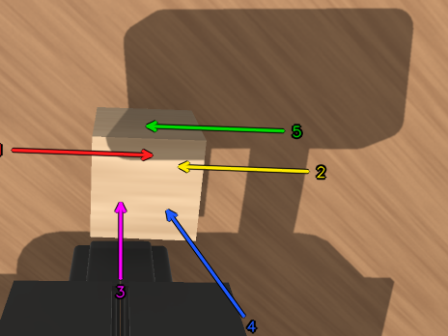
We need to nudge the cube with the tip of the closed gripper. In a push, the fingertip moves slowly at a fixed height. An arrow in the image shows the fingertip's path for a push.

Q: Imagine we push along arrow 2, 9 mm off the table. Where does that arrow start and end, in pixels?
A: From (307, 171) to (180, 166)

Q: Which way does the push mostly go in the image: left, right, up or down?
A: left

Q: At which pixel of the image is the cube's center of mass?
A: (143, 170)

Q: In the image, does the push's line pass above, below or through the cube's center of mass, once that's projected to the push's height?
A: Through it

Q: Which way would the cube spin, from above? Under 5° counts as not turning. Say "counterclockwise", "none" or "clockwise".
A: none
